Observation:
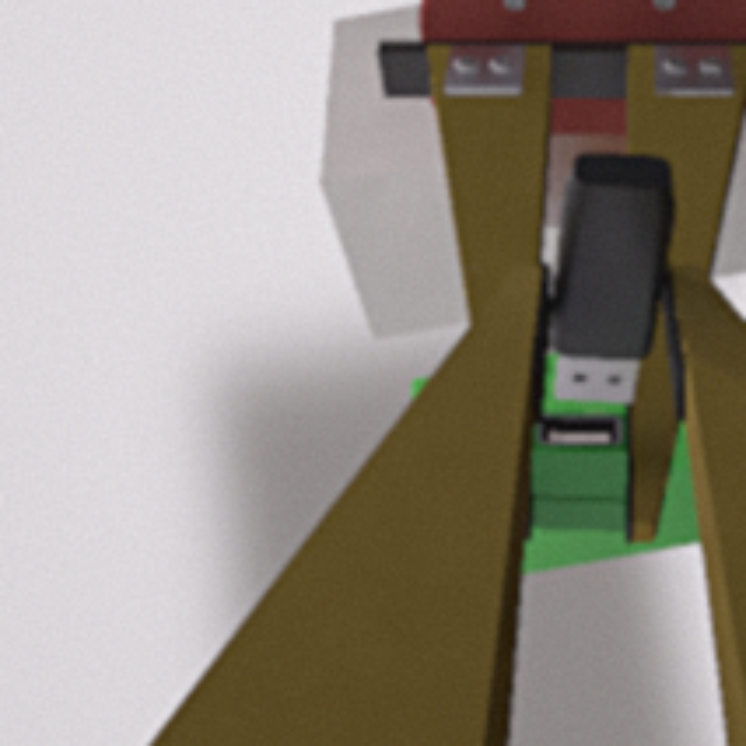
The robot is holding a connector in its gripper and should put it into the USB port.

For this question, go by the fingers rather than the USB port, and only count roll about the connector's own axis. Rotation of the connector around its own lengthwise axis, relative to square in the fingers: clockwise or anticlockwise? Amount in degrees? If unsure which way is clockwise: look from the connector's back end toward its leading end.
0 degrees

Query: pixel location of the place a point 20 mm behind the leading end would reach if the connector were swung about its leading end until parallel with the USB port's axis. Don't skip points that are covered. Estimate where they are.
(593, 302)

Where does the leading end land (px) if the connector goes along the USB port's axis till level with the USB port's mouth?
(593, 426)

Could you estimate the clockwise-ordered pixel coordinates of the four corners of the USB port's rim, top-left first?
(542, 417), (617, 418), (617, 442), (540, 440)

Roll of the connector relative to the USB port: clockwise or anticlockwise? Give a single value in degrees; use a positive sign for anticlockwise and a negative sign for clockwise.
1

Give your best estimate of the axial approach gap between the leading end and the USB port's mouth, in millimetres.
9.0 mm

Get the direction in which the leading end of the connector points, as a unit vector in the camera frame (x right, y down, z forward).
[-0.05, 0.75, 0.66]

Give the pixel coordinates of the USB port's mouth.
(579, 429)

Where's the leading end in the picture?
(593, 390)

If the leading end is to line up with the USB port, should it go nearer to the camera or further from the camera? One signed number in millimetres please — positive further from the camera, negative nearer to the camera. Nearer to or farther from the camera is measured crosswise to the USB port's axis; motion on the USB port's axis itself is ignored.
-0.7

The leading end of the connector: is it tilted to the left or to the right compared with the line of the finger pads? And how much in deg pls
left, 6 degrees

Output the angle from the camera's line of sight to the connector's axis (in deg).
39 degrees

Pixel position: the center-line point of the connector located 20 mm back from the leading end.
(605, 303)

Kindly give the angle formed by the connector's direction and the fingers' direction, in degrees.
69 degrees

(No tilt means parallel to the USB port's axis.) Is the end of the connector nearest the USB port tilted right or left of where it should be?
left

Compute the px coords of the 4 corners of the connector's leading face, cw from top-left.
(555, 377), (631, 381), (632, 404), (555, 399)

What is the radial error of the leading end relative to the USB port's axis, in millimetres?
2.5 mm
